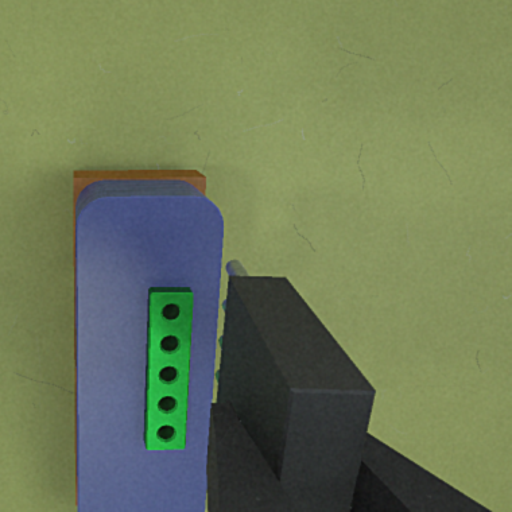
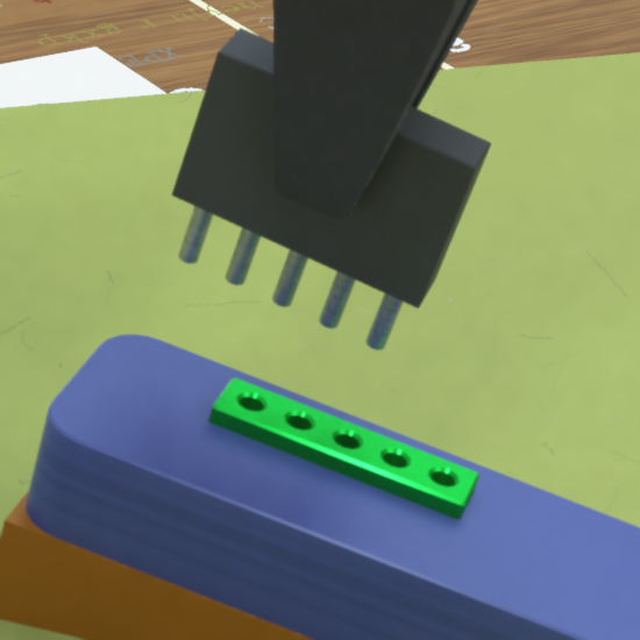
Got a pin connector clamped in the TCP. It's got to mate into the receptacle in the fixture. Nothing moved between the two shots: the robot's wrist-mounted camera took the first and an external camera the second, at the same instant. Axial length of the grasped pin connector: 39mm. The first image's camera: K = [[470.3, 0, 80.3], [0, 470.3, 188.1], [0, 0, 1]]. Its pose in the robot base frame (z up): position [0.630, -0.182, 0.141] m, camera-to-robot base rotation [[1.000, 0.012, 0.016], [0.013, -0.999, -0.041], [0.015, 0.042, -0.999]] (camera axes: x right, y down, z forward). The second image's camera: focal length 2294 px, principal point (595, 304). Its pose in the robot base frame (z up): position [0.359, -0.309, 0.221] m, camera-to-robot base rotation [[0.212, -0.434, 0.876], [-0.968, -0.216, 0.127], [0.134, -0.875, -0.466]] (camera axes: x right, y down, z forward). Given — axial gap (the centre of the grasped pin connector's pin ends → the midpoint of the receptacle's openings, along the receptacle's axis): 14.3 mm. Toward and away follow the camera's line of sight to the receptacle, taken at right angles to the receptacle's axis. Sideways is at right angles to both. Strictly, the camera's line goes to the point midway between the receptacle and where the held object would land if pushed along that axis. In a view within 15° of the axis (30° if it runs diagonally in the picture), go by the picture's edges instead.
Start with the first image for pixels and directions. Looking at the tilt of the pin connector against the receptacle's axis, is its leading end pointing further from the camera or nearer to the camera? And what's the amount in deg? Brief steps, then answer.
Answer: If it were straight, the pin connector would be seen about 35° from end-on
It's seen about 37° from end-on
Its back end leans 37 - 35 = 2° further from the camera, so its leading end points nearer to the camera
Answer: 2° nearer
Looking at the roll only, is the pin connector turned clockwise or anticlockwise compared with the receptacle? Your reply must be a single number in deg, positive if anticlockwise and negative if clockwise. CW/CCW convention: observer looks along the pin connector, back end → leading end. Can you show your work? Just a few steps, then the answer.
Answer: Across its leading end, its midline runs from (218, 340) to (234, 340)
Matched to the receptacle, that would run from (218, 340) to (234, 340)
So it's rolled about 0°
Answer: 0
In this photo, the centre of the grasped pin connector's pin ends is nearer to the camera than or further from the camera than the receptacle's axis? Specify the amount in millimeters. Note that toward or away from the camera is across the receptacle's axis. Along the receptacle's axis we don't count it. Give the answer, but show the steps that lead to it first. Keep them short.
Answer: The first image: leading end at (226, 340), receptacle at (168, 375)
The second image: leading end at (281, 300), receptacle at (347, 439)
Let g be the gap along the axis, d the offset away from the first image's camera, and s the offset to the right in the first image
s ≈ 14.3 mm
In the first image it looks -3.0 mm out along the axis: 0.59 g + 0.81 d - 0.08 s = -3.0
In the second image it looks 17.4 mm out along the axis: 0.83 g + 0.16 d + 0.53 s = 17.4
Solving: g = 14.3 mm, d = -12.7 mm
Answer: 12.7 mm nearer
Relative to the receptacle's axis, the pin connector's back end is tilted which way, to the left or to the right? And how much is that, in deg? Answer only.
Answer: 5° left
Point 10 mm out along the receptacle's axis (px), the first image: (178, 403)
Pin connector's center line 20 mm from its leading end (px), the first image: (258, 416)
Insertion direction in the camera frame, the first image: [-0.02, -0.22, 0.98]
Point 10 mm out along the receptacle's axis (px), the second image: (364, 387)
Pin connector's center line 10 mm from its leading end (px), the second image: (300, 250)
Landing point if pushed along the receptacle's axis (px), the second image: (260, 374)
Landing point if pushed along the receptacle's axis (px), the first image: (206, 306)
